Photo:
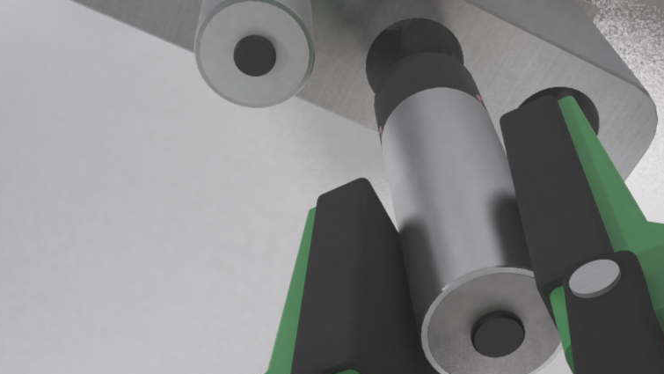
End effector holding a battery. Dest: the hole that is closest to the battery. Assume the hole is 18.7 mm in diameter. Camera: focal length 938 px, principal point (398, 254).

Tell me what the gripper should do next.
It's lined up and straight, so slide it straight in.
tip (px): (425, 101)
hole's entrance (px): (414, 65)
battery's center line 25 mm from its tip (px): (446, 169)
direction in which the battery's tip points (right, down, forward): [-0.10, -0.55, 0.83]
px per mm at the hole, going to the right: 5.3
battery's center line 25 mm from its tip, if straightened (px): (447, 169)
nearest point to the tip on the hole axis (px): (425, 100)
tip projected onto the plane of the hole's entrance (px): (414, 66)
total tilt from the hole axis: 0 deg
